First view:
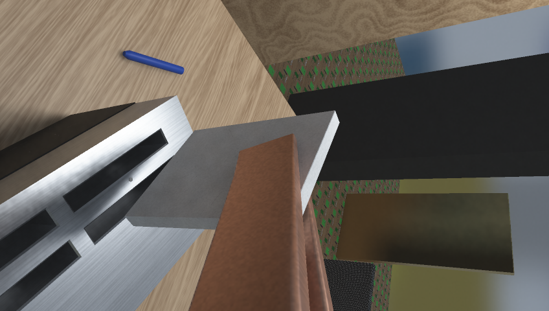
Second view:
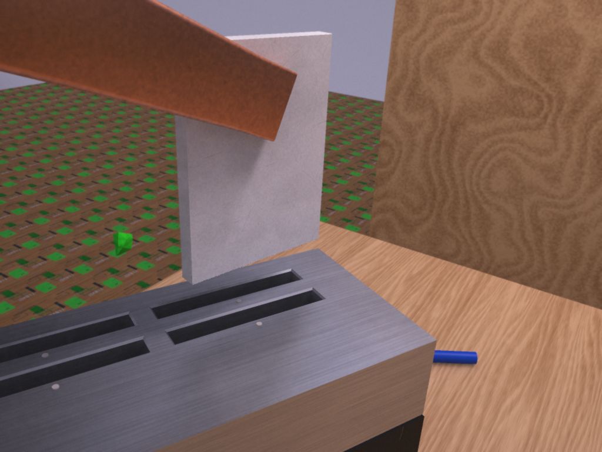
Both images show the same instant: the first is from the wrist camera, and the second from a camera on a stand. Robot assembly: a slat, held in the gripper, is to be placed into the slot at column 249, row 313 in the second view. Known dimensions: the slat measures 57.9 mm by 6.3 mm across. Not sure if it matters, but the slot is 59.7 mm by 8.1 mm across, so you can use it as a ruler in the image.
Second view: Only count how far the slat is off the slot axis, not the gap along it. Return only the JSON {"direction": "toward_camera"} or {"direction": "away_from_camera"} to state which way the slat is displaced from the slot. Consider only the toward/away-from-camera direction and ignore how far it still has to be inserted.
{"direction": "away_from_camera"}

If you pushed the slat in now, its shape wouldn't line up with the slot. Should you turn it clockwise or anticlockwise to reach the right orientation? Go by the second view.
Turn it clockwise.

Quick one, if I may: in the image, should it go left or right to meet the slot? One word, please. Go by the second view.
left
